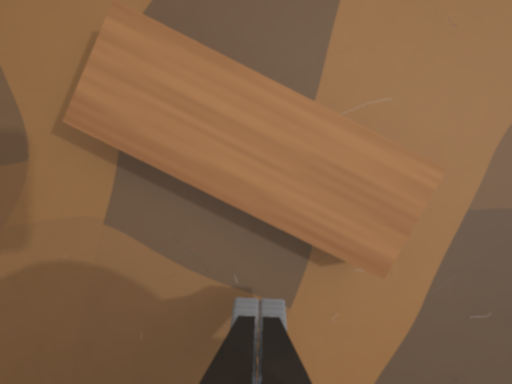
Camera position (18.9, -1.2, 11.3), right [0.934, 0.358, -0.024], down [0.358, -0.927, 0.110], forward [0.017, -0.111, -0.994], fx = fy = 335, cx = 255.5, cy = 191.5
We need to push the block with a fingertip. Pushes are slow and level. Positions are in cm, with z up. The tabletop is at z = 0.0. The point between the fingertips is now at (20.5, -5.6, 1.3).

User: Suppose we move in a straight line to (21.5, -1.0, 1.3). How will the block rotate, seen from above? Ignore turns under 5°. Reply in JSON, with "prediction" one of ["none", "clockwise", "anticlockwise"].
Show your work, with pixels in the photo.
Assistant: The push goes from (259, 307) to (347, 182).
In the photo, it goes mostly up.
The center of mass is at (254, 145).
The push's line passes right of the center of mass.
Pushing up, right of the center of mass, turns it counterclockwise.
Answer: {"prediction": "anticlockwise"}

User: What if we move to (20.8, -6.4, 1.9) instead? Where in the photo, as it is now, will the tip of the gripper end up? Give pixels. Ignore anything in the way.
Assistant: (259, 343)
